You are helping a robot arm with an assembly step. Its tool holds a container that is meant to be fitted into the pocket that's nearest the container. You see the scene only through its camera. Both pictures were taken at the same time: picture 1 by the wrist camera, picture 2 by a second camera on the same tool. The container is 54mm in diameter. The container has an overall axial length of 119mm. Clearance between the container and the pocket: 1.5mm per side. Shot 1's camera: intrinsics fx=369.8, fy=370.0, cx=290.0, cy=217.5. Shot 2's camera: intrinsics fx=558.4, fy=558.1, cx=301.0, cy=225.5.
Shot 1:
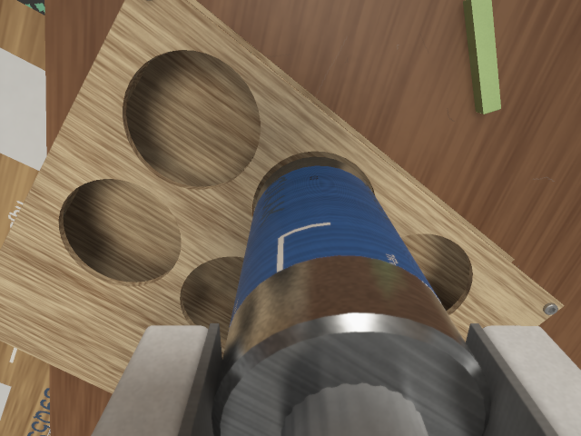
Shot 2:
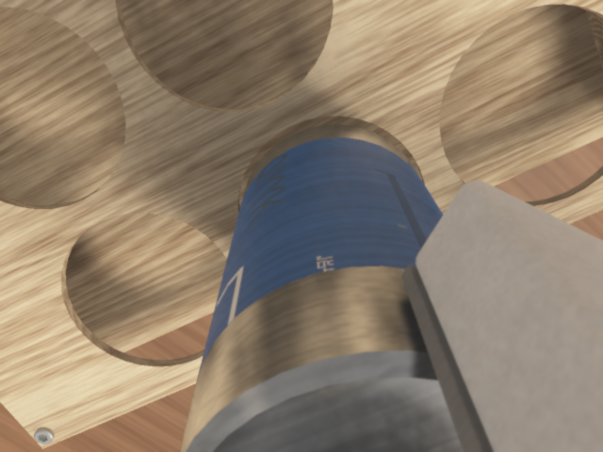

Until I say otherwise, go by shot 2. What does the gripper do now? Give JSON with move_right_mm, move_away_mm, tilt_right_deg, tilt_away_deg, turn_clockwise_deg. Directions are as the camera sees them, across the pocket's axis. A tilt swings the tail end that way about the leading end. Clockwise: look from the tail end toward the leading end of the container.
{"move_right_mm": 0.0, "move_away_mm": 0.0, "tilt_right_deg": 0, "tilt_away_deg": -1, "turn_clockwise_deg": 0}
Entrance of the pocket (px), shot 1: (314, 212)
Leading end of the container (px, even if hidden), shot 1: (314, 213)
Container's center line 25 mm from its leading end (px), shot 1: (318, 238)
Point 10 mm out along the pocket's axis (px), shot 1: (315, 221)
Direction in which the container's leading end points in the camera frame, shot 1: [-0.01, -0.40, 0.91]
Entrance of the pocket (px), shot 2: (332, 209)
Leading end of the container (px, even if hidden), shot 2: (332, 211)
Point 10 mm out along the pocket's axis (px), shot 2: (334, 222)
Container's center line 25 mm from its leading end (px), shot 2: (338, 248)
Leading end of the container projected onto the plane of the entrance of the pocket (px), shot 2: (332, 209)
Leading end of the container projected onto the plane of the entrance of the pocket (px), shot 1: (314, 212)

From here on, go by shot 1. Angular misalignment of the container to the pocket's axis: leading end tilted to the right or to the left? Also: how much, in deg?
Left, 0.5 deg

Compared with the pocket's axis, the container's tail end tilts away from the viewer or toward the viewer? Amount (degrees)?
Toward, 0.4 deg

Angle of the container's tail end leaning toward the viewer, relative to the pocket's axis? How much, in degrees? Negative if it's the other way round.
+0.4
